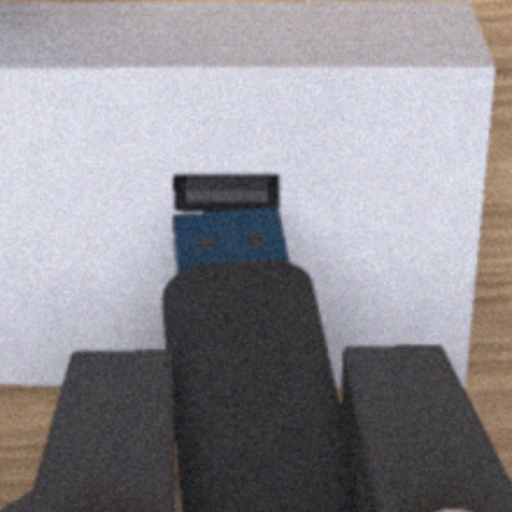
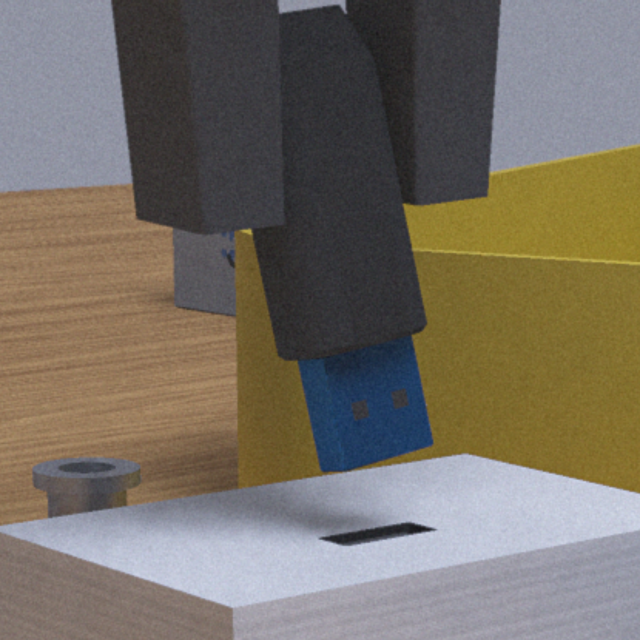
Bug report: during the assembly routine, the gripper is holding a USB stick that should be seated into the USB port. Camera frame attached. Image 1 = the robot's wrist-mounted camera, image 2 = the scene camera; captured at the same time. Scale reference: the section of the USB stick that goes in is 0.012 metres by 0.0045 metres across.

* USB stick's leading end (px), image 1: (225, 225)
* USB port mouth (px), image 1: (226, 192)
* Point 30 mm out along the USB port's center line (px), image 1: (222, 332)
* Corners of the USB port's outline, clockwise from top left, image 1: (172, 173), (280, 173), (279, 212), (173, 211)
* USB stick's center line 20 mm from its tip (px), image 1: (245, 348)
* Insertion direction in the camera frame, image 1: [0.04, -0.49, 0.87]
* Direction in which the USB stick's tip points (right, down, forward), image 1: [-0.08, -0.63, 0.77]
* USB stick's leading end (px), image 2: (378, 459)
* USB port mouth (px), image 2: (378, 533)
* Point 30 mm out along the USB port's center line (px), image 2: (377, 245)
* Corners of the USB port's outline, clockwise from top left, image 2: (315, 538), (409, 521), (440, 529), (345, 546)
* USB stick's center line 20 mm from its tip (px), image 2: (338, 268)
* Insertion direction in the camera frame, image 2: [-0.02, 0.97, 0.24]
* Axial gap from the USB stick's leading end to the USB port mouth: 8 mm
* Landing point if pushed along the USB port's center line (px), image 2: (378, 534)
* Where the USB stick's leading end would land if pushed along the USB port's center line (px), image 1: (226, 192)
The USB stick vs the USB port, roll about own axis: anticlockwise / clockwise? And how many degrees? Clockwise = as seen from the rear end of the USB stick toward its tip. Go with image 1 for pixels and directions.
0°
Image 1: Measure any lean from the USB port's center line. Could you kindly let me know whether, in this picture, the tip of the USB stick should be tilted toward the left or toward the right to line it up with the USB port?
The tip should be tilted toward the right.
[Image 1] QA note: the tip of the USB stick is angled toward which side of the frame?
Left
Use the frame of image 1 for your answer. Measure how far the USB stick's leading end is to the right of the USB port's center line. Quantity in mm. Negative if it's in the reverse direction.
0
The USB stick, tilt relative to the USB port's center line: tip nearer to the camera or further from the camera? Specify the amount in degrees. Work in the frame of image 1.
10° nearer
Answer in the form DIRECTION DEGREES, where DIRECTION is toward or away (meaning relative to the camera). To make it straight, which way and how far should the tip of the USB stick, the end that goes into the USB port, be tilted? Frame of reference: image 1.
away 10
